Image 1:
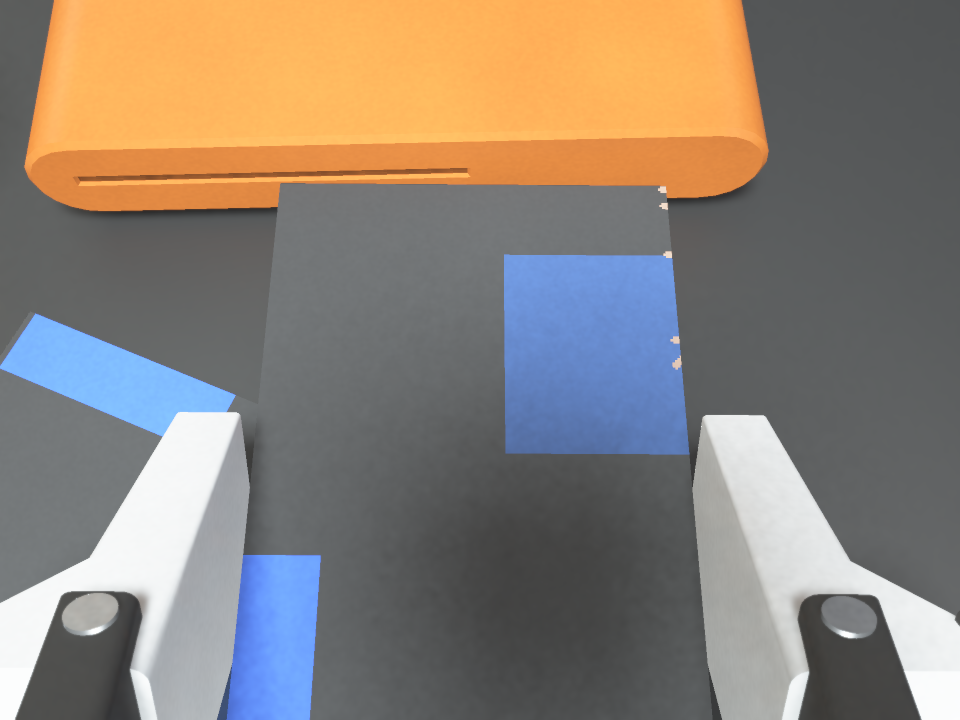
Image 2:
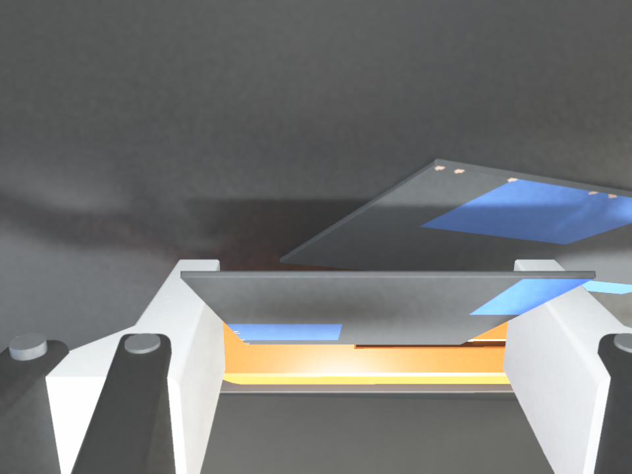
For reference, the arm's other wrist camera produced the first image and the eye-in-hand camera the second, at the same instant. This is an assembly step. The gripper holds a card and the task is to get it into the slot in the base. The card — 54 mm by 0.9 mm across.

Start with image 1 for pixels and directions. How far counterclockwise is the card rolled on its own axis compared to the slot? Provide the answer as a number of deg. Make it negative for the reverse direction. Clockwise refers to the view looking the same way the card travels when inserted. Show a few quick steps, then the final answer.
Across its tip, its midline runs from (290, 184) to (655, 186)
Matched to the slot, that would run from (290, 184) to (655, 186)
So it's rolled about 0°
Answer: 0

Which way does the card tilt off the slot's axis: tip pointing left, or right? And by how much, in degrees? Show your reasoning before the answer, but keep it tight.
Tip at (473, 185)
50 mm back along its center line: (471, 534)
If it were straight, that would be at (486, 534)
The difference has a component of 15.0 px left
At about 8.27 px/mm, that's 15.0 / 8.27 = 1.8 mm
Its rear end leans asin(1.8 / 50) = 2° that way, so its tip points right
Answer: 2 degrees right
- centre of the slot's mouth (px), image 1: (273, 176)
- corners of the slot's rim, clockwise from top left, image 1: (83, 178), (461, 169), (461, 175), (86, 184)
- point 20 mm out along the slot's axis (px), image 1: (266, 303)
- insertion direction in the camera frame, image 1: [-0.03, -0.91, 0.41]
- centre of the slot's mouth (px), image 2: (462, 343)
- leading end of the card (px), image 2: (353, 343)
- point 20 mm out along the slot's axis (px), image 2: (478, 334)
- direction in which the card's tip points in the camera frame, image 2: [0.00, 0.26, 0.97]
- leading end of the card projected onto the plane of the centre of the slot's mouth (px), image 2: (352, 344)
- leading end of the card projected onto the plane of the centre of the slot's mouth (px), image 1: (472, 172)
